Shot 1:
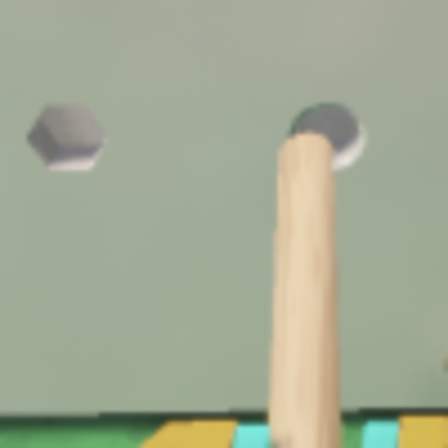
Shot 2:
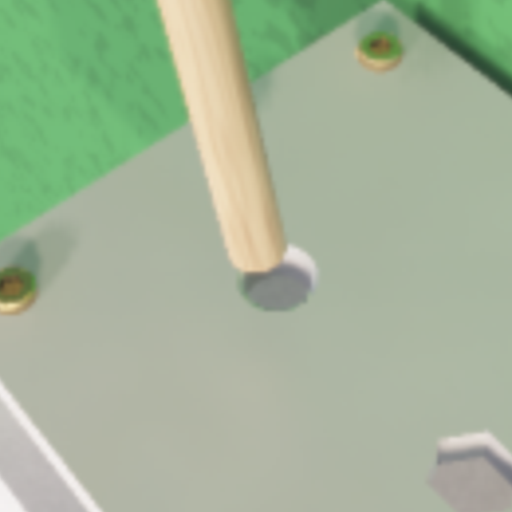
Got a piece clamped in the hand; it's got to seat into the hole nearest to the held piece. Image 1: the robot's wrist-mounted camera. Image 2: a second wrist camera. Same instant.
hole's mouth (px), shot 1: [327, 136]
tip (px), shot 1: [307, 155]
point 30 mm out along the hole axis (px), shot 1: [286, 353]
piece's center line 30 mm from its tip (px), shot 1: [305, 370]
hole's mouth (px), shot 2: [276, 277]
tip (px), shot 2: [258, 251]
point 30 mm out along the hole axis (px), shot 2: [260, 32]
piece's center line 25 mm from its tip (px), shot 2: [201, 25]
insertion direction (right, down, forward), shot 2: [0.07, 0.65, 0.76]
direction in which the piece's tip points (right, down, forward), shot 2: [0.18, 0.68, 0.71]
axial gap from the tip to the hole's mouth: 7.2 mm
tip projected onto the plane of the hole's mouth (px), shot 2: [262, 300]
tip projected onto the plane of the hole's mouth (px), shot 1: [315, 113]
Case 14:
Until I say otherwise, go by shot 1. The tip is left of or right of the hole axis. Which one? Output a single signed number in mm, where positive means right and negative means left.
-1.5
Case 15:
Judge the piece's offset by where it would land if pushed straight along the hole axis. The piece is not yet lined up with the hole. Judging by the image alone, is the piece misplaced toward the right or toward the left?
Toward the left
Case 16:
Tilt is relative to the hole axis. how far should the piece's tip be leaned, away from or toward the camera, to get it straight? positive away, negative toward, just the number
-4°
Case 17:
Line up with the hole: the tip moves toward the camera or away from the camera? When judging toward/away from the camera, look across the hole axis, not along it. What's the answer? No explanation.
away
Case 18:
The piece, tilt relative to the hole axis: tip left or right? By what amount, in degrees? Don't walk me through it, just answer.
left, 6 degrees
